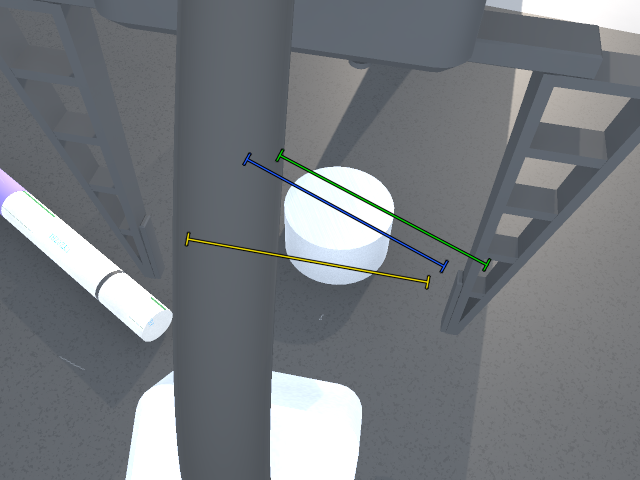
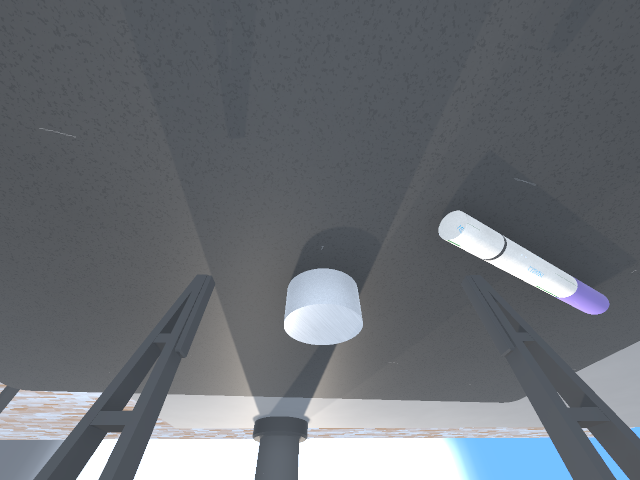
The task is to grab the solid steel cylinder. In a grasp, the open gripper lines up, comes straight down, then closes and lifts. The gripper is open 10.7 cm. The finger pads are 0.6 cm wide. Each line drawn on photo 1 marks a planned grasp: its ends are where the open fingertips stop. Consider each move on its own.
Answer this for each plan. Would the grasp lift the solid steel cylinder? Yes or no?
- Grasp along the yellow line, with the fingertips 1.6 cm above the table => No
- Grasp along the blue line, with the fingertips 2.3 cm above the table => Yes
